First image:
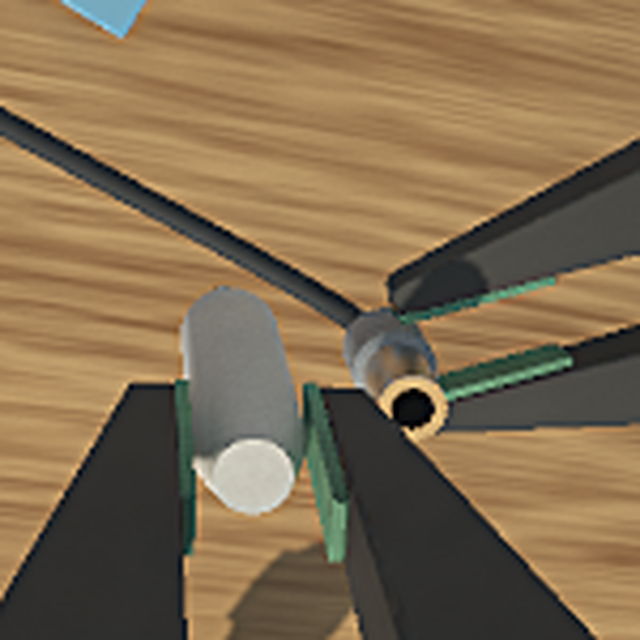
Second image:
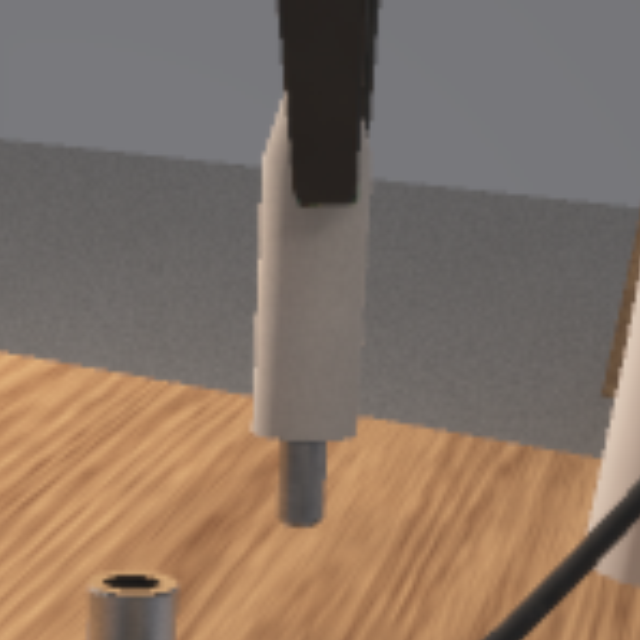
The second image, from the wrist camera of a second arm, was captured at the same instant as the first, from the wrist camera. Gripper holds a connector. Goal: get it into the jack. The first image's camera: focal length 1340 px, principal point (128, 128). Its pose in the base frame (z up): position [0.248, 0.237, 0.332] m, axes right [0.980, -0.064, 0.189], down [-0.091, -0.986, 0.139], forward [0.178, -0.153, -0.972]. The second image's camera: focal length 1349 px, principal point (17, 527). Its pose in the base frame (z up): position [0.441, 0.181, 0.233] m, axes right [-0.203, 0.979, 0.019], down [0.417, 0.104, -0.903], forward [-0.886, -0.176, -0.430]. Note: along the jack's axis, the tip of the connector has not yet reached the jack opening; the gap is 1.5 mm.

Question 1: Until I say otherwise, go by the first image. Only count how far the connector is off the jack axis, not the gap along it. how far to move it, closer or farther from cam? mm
farther, 23.2 mm
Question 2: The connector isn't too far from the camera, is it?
No, it isn't.
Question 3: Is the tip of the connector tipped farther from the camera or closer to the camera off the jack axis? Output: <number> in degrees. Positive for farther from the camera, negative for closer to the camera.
0
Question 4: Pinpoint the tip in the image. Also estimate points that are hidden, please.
(224, 303)
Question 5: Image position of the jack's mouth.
(412, 409)
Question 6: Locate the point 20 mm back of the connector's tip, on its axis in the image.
(234, 361)
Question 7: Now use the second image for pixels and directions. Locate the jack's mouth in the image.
(132, 582)
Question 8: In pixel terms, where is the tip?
(299, 524)
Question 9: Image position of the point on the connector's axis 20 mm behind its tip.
(307, 356)
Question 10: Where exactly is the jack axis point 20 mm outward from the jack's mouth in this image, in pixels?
(136, 392)
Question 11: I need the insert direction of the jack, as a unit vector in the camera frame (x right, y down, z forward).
[0.00, 0.97, 0.23]
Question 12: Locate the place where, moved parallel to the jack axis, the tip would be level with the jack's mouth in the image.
(299, 536)
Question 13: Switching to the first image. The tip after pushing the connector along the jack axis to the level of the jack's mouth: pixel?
(224, 299)
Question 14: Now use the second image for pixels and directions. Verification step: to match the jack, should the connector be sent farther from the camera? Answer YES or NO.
NO
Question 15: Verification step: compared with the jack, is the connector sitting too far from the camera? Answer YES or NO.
YES
